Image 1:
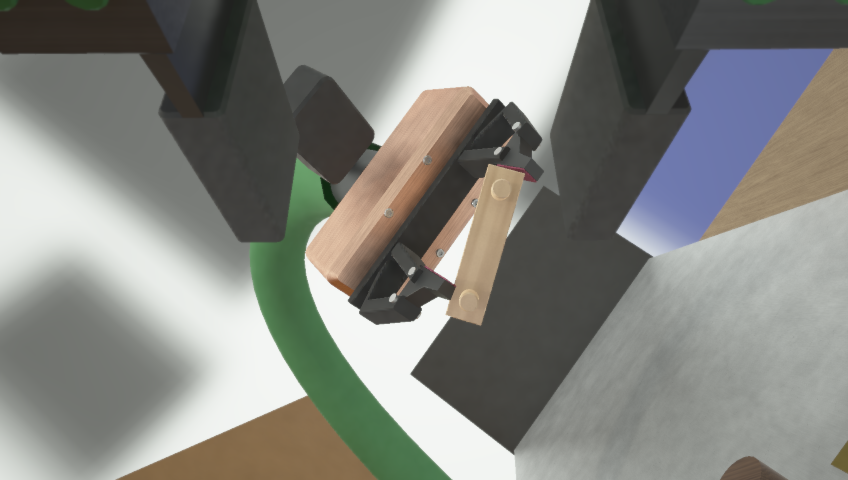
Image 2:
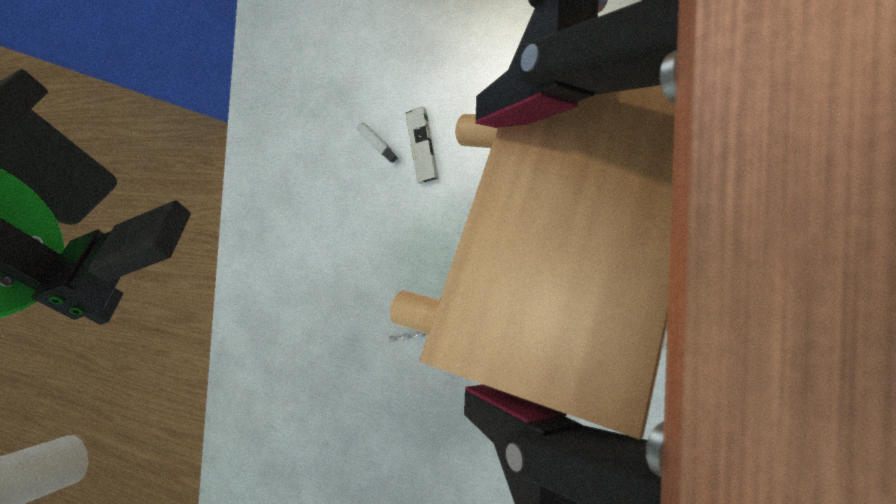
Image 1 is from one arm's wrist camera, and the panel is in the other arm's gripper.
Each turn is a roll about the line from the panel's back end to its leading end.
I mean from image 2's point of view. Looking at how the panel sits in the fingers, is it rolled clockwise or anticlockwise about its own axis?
clockwise
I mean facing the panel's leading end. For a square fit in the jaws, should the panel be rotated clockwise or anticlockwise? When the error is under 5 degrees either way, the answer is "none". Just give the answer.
clockwise
